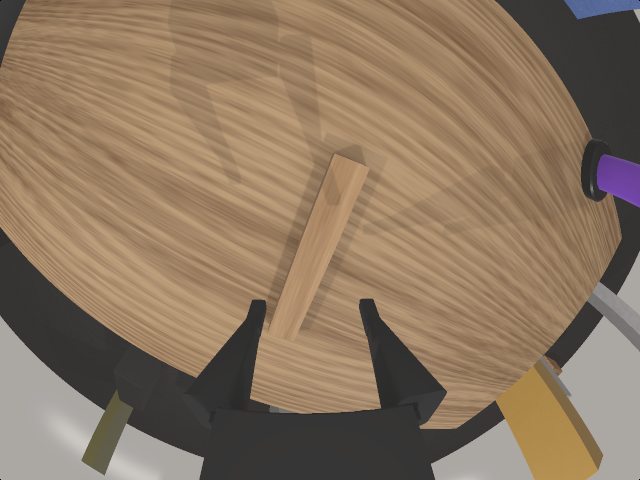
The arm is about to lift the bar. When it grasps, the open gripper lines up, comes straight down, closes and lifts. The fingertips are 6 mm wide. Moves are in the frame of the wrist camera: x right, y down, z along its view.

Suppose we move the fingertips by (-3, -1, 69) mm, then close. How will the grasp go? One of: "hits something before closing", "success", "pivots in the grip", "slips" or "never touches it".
success

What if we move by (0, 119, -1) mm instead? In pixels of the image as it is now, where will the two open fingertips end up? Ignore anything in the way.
(276, 434) and (351, 433)

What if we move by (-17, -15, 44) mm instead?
(257, 273) and (331, 273)
